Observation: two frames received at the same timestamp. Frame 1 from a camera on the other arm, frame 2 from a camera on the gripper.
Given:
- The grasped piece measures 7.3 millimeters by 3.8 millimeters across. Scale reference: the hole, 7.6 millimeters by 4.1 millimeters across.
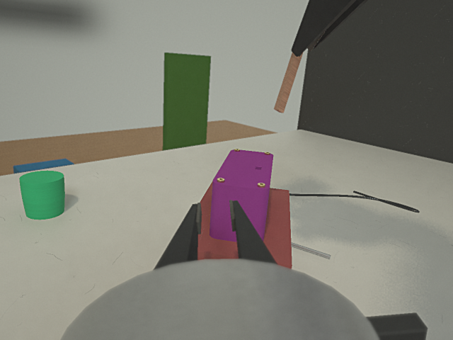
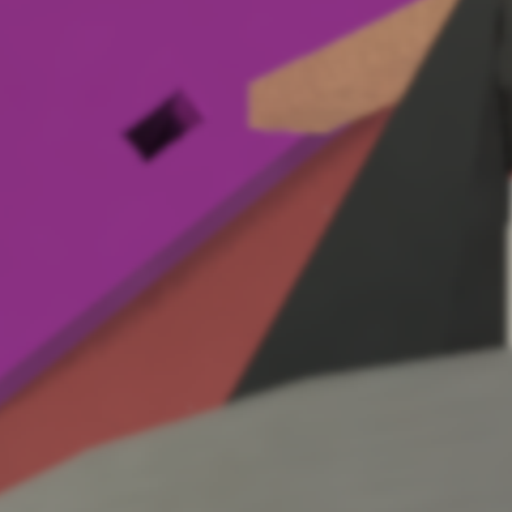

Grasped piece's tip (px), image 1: (278, 111)
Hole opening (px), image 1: (258, 167)
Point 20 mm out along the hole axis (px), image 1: (261, 141)
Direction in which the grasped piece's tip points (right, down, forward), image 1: [-0.31, 0.95, 0.01]
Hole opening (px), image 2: (164, 124)
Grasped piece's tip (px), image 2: (285, 109)
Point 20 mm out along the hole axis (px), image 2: (184, 83)
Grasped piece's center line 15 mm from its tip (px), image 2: (375, 66)
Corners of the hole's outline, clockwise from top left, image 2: (123, 132), (181, 87), (205, 117), (147, 162)
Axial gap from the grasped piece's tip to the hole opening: 43 mm
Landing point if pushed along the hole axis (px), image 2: (226, 195)
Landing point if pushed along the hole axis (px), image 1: (271, 169)

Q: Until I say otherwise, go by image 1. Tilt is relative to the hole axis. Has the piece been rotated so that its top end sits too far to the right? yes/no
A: yes

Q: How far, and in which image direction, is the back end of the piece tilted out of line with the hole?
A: 11.7° to the right

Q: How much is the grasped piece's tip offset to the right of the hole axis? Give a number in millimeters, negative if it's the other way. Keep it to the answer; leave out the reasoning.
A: +10

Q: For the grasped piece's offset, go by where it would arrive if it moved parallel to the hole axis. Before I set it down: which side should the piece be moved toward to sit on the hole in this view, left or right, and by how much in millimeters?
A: Left, 10 millimeters

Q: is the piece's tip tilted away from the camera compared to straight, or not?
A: no

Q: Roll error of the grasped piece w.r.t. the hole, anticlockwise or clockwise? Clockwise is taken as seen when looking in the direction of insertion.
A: Clockwise

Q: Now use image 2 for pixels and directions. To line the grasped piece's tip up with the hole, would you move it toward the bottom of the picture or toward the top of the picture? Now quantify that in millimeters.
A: 7 mm up

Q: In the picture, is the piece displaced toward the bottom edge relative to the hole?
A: Yes
